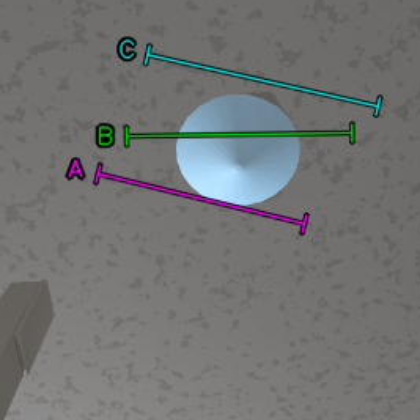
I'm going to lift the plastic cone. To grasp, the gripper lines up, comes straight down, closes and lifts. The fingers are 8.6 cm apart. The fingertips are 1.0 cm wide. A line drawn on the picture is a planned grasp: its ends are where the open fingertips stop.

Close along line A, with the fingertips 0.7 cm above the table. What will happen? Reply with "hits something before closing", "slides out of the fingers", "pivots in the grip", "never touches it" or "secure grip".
never touches it
